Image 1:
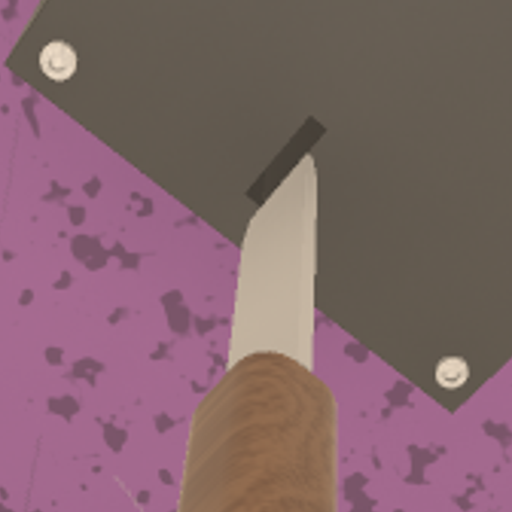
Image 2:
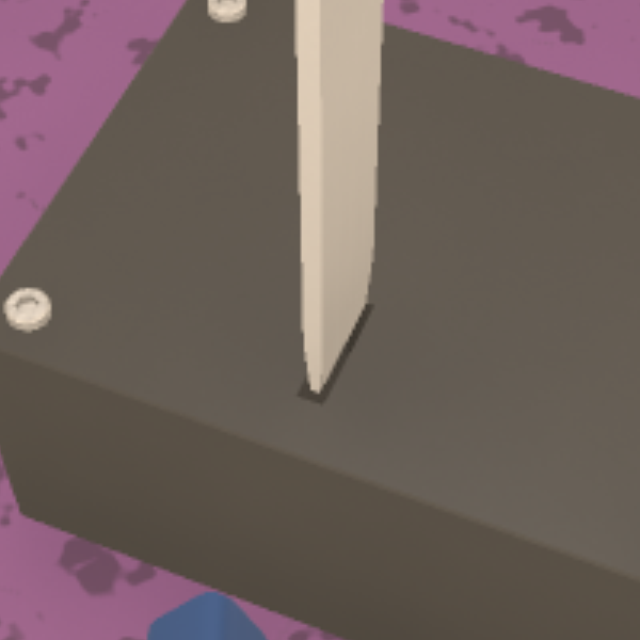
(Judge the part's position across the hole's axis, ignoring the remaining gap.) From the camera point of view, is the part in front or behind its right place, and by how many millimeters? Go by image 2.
In front, 2.4 mm
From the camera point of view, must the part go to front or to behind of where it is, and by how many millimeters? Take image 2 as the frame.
To behind, 2.4 mm
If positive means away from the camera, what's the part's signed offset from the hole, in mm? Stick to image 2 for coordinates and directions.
-2.4 mm
